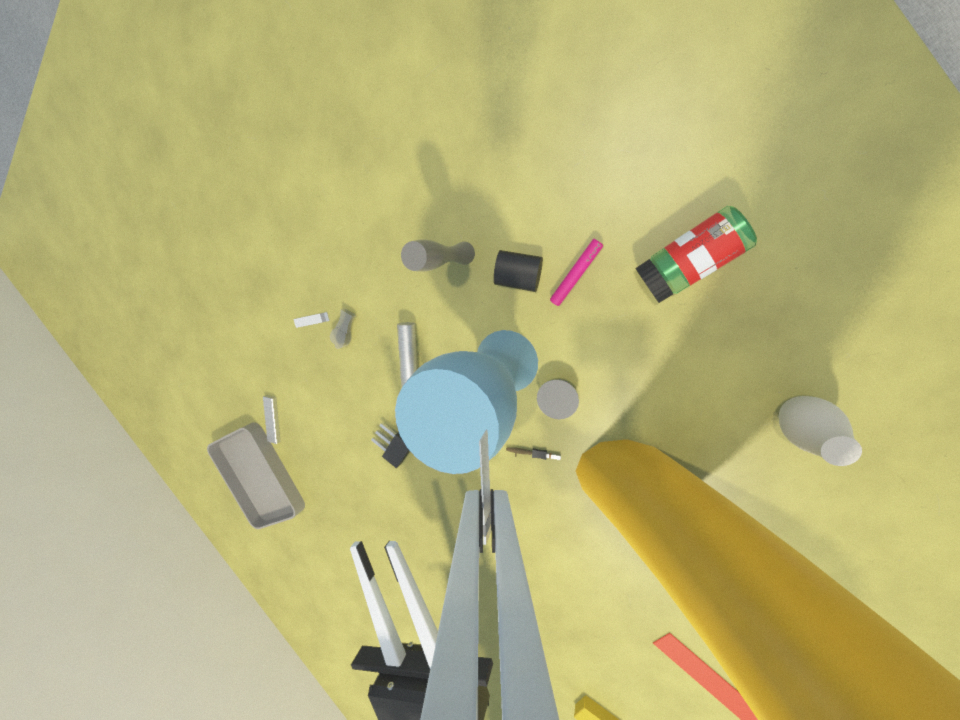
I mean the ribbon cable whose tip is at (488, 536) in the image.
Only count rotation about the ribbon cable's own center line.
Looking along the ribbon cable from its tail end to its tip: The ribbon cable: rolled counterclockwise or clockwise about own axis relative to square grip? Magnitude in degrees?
clockwise, 17 deg
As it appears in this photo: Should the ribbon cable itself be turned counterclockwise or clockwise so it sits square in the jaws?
counterclockwise
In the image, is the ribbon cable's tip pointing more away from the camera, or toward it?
away
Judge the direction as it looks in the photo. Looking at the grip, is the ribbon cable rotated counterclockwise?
no
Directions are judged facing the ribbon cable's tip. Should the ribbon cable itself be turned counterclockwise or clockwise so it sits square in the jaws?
clockwise
